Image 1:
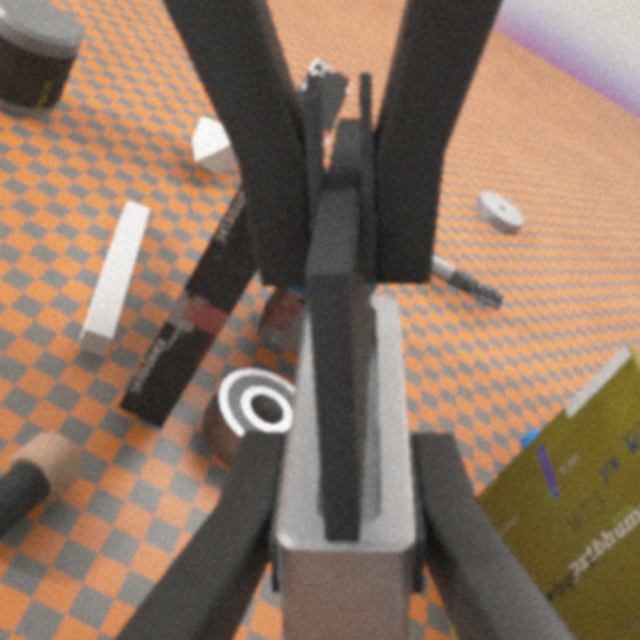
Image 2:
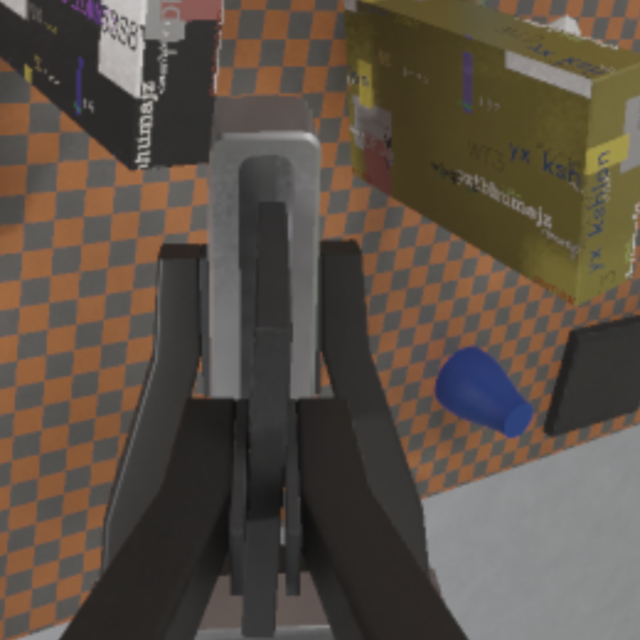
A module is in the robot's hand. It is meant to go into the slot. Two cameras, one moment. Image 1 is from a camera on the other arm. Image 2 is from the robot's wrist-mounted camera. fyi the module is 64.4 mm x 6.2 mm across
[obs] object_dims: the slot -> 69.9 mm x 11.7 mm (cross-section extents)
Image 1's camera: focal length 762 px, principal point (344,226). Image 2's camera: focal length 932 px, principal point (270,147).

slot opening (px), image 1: (352,393)
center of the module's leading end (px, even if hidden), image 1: (352,415)
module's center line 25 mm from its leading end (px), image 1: (348,315)
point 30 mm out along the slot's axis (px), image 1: (352,274)
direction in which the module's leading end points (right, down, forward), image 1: [0.04, 0.89, 0.46]
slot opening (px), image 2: (265,302)
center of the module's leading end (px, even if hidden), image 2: (266,332)
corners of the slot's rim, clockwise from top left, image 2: (238,155), (294,155), (289,434), (240,435)
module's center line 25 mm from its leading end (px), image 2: (266,397)
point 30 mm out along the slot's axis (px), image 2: (271,378)
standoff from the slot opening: 0 mm
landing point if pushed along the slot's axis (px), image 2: (266,332)
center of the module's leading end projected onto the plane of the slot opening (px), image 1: (352,416)
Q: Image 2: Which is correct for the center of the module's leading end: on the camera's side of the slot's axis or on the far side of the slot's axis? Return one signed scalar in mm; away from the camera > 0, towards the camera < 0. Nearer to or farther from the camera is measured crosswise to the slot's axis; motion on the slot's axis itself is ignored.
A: 7
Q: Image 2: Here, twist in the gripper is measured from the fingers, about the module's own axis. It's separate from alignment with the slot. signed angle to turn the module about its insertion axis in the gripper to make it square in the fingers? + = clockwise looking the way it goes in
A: -2°
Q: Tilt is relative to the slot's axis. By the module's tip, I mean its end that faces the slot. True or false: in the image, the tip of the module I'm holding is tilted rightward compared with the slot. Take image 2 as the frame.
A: True
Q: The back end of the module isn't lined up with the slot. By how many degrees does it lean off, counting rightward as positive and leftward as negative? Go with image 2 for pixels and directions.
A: -2°
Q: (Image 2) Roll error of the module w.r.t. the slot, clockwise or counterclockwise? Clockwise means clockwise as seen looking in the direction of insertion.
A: clockwise
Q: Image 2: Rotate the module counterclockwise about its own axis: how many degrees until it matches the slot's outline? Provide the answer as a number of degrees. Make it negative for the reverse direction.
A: 2
